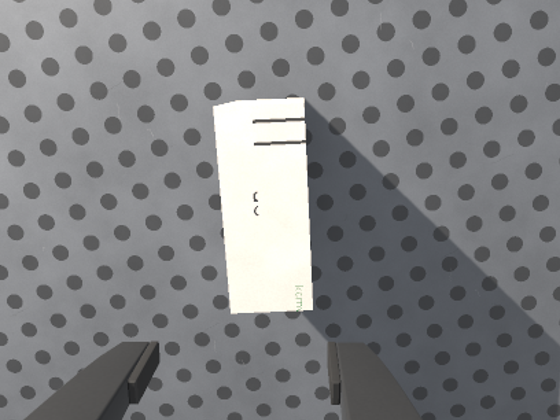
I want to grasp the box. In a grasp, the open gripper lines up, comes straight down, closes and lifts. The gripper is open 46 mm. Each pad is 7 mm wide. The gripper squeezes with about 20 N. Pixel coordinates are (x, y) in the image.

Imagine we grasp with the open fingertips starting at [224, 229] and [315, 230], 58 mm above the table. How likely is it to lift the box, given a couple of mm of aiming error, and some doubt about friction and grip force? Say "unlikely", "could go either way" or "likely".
likely
